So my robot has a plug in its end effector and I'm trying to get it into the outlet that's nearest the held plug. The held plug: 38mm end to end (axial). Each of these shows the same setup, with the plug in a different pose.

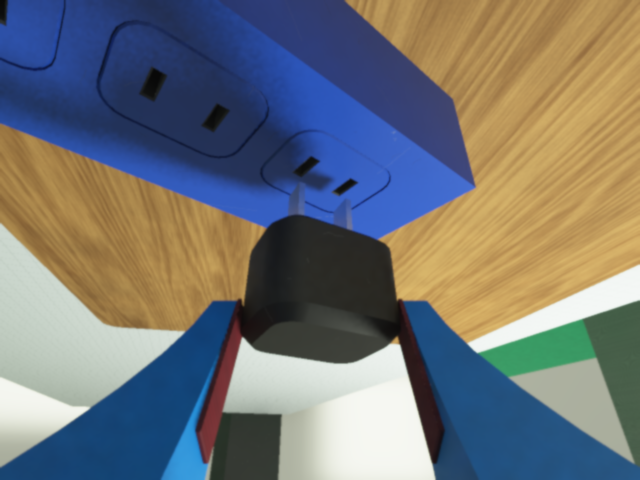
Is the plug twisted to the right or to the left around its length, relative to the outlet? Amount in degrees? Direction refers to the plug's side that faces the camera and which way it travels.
left, 11°

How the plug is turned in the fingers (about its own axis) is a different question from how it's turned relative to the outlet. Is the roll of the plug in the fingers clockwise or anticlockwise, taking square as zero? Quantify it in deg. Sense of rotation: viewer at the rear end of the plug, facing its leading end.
clockwise, 28°

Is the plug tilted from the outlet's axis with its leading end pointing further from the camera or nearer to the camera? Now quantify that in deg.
further, 5°

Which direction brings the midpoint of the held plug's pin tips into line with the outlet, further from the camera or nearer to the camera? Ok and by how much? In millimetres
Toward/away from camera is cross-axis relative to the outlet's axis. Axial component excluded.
nearer, 2 mm

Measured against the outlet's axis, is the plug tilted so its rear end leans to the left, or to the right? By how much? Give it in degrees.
0°

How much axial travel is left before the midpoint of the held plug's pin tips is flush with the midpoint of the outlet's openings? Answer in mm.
5 mm

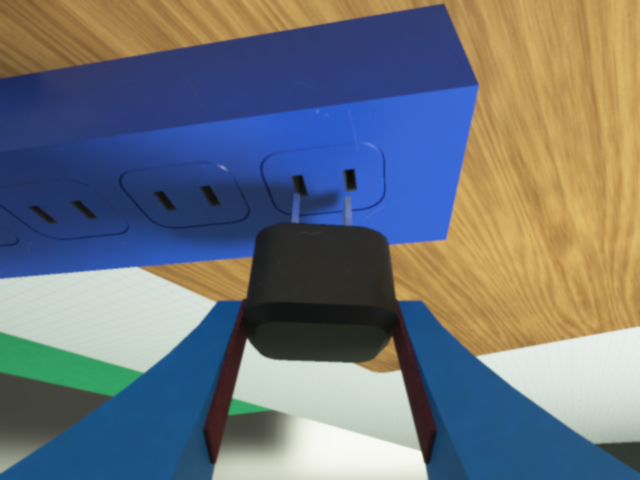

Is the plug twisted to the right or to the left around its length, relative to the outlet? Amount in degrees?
right, 13°

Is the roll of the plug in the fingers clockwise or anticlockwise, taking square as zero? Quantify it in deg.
clockwise, 4°

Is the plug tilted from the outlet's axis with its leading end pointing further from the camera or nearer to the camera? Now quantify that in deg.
further, 4°

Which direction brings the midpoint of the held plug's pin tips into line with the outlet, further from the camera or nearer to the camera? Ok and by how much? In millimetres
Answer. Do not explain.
nearer, 4 mm

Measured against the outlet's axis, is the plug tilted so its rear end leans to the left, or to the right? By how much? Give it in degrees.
left, 1°

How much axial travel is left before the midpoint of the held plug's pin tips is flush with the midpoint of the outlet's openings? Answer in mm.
3 mm

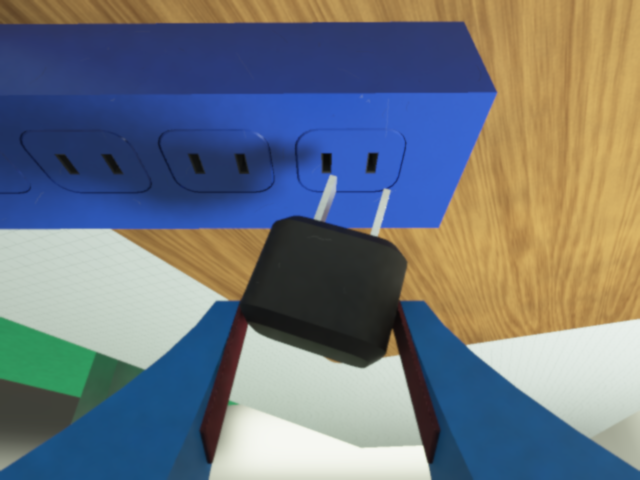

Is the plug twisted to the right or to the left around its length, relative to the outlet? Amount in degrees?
0°

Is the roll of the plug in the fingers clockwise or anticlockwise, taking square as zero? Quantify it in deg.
anticlockwise, 2°

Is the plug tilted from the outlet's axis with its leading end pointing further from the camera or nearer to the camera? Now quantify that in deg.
nearer, 9°

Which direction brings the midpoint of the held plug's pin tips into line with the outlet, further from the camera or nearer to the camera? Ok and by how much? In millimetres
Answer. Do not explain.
further, 8 mm

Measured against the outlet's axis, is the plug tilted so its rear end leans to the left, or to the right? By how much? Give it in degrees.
left, 19°

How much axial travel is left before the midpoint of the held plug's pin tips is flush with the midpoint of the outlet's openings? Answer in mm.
17 mm

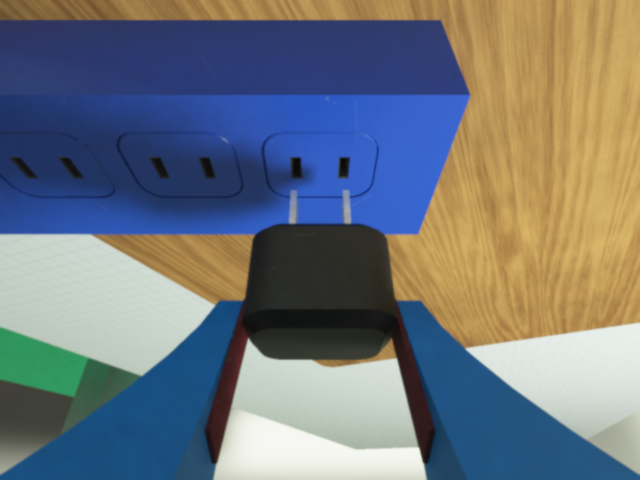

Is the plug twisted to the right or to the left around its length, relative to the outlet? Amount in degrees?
0°

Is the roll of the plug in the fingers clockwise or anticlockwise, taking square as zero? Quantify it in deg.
0°

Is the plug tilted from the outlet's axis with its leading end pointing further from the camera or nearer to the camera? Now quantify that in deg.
0°

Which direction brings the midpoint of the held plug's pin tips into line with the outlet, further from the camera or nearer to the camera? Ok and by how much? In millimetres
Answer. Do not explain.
0 mm

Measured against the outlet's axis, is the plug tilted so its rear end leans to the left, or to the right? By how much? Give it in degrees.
0°

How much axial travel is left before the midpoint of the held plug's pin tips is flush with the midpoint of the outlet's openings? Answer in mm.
10 mm

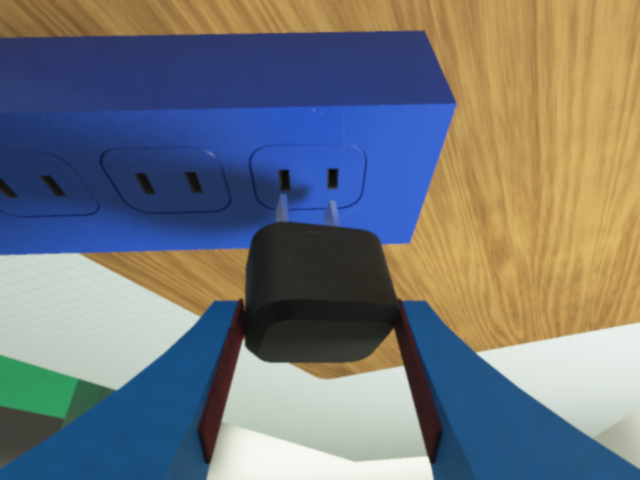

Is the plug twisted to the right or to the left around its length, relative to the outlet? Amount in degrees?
right, 16°

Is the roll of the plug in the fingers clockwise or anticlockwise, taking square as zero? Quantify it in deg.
clockwise, 16°

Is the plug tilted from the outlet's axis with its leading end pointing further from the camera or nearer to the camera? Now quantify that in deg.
further, 4°

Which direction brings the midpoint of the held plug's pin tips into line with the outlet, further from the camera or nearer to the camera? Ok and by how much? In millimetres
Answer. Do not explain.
nearer, 2 mm

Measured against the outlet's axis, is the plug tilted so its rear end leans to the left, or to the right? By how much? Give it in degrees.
right, 5°

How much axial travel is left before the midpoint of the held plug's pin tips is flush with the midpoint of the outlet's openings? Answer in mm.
7 mm

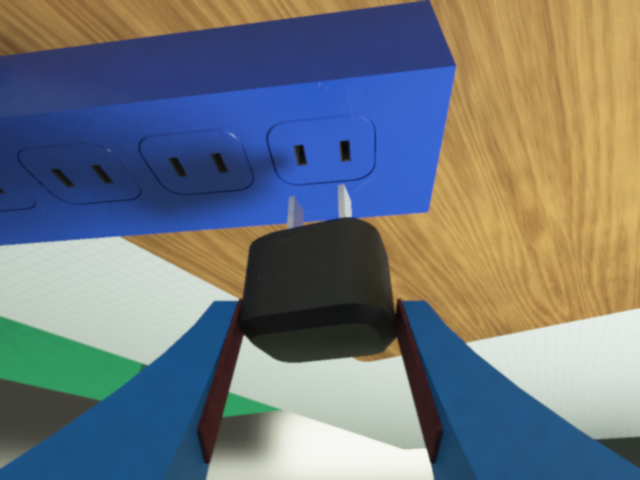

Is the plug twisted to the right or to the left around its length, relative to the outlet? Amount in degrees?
left, 12°

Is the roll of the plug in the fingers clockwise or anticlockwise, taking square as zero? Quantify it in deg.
anticlockwise, 19°

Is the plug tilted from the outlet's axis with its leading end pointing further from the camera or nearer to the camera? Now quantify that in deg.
nearer, 1°

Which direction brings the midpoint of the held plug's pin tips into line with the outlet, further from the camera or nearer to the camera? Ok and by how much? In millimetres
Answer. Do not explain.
further, 1 mm

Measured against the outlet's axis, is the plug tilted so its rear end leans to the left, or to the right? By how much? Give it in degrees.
0°

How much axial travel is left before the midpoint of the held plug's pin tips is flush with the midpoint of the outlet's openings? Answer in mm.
18 mm

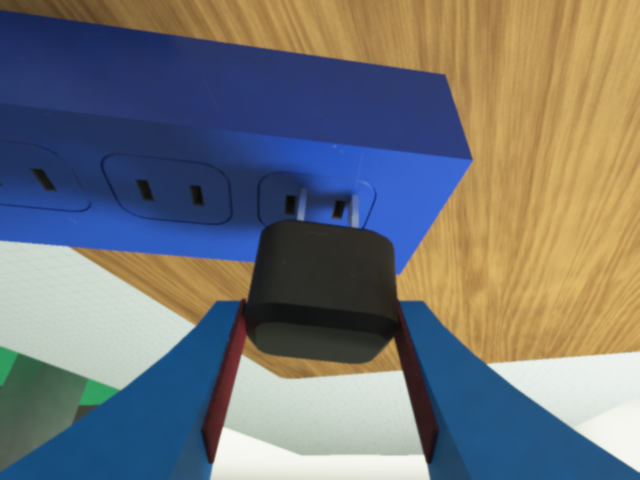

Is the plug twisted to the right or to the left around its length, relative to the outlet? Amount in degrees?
left, 1°

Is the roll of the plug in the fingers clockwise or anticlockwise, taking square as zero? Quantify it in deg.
clockwise, 7°

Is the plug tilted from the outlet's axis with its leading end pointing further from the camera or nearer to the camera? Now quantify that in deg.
further, 1°

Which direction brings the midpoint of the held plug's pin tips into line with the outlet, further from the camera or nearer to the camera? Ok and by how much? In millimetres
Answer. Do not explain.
further, 4 mm

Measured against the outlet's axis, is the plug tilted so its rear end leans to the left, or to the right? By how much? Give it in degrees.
left, 3°

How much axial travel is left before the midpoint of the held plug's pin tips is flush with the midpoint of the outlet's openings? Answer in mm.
1 mm

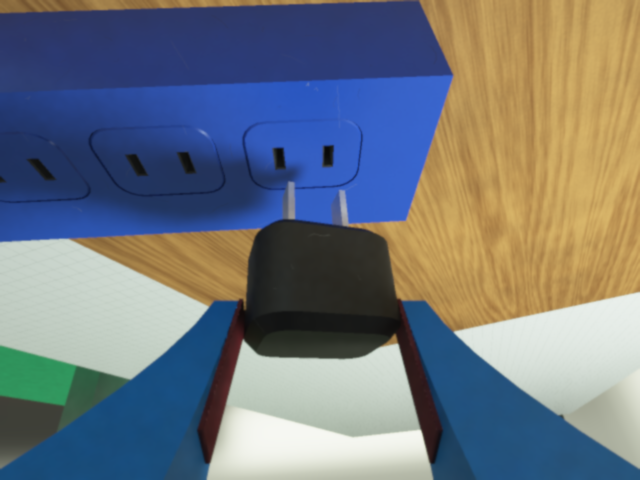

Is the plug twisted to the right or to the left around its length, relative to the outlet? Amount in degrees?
right, 17°

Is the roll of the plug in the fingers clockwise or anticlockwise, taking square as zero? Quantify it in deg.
clockwise, 17°

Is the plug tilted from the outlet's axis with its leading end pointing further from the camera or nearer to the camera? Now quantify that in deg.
nearer, 2°

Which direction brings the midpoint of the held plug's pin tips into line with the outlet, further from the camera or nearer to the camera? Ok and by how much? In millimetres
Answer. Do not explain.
nearer, 1 mm

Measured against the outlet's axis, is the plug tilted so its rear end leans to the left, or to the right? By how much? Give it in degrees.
left, 1°

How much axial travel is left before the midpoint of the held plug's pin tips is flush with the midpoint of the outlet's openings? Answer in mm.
11 mm
